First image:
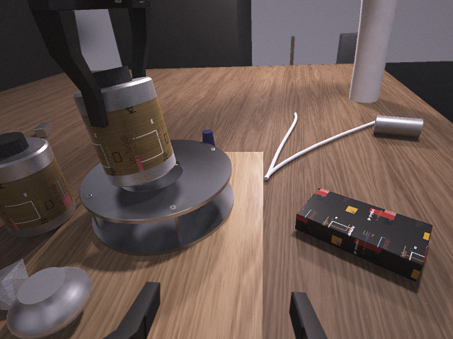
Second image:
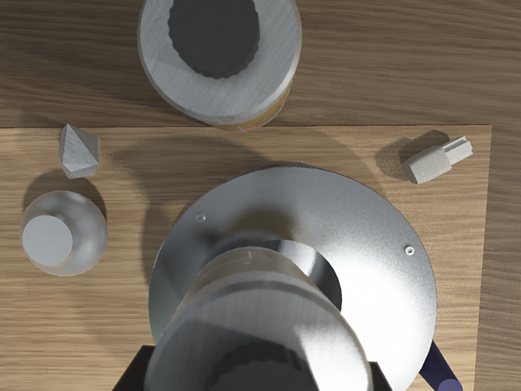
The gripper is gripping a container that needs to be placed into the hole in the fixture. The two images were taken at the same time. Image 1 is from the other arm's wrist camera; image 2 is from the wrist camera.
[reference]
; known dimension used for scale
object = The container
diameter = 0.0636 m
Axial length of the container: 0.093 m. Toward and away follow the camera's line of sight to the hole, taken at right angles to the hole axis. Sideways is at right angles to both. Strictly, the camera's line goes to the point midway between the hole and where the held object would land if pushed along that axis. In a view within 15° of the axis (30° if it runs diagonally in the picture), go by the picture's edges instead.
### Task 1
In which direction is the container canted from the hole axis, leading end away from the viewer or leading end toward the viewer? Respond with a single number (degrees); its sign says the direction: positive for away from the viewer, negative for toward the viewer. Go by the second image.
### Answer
+8

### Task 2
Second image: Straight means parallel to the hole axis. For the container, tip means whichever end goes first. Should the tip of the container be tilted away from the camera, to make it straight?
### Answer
No

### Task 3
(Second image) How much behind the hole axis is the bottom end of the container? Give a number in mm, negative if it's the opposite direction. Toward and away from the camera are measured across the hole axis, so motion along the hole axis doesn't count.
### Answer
+1

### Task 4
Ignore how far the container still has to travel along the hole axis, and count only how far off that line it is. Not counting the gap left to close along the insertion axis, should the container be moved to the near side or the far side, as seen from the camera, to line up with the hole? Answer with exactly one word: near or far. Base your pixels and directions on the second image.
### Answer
near

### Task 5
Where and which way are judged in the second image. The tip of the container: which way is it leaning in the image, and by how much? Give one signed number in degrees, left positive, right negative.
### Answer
5°

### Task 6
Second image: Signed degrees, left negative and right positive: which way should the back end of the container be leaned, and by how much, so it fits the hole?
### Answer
-5°

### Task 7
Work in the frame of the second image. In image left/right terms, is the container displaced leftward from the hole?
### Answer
Yes

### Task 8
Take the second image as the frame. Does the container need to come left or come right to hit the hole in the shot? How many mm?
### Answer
Right, 15 mm
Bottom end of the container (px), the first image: [143, 171]
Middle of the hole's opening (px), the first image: [151, 173]
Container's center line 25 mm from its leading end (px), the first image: [135, 147]
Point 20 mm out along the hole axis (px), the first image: [147, 156]
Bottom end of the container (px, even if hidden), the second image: [250, 310]
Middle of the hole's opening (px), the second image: [280, 300]
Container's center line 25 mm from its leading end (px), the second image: [252, 328]
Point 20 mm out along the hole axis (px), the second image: [281, 317]
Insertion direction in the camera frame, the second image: [0.03, -0.12, 0.99]
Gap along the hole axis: 12 mm
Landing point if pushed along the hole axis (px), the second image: [252, 301]
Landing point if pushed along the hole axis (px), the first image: [146, 181]
